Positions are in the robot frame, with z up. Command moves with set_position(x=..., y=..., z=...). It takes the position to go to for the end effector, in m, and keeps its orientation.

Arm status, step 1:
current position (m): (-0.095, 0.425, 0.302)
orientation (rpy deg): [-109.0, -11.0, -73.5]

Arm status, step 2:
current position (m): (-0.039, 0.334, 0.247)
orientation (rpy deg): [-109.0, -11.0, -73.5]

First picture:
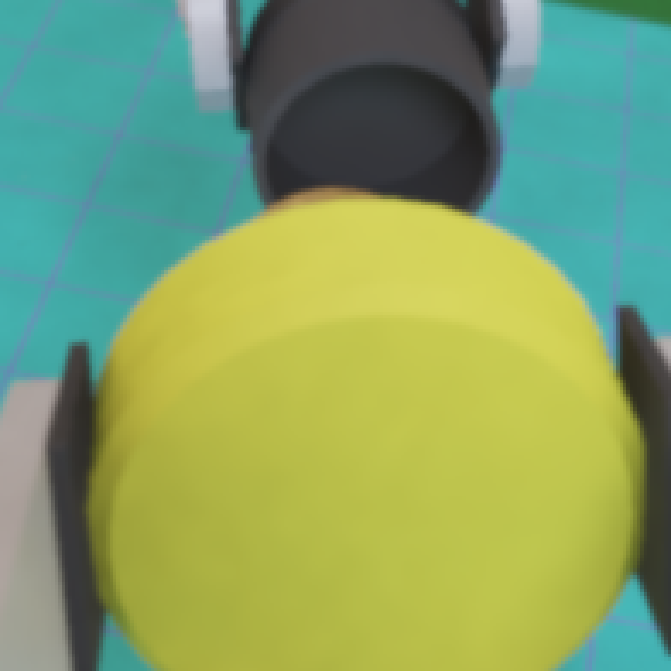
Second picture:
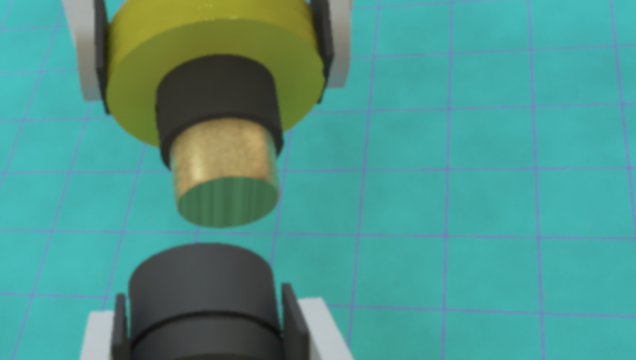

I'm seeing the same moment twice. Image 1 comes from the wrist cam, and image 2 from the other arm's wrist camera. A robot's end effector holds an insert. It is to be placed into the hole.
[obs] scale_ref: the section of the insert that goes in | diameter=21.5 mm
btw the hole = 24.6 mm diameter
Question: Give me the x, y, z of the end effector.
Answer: (-0.039, 0.334, 0.247)
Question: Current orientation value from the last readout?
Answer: [-109.0, -11.0, -73.5]
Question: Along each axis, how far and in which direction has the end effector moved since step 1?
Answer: (0.056, -0.091, -0.055)
